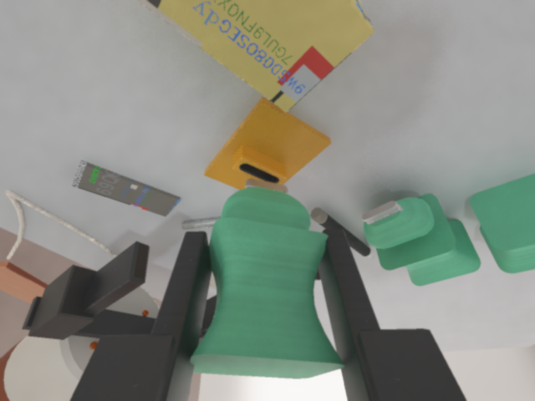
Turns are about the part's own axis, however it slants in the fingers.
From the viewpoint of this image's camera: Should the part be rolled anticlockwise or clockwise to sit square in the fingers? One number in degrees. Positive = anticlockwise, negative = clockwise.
15
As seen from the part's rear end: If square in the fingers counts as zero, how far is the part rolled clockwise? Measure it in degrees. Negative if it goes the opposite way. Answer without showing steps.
15
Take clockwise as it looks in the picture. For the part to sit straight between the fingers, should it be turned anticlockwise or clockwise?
anticlockwise
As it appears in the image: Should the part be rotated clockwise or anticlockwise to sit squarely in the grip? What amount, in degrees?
15 degrees anticlockwise
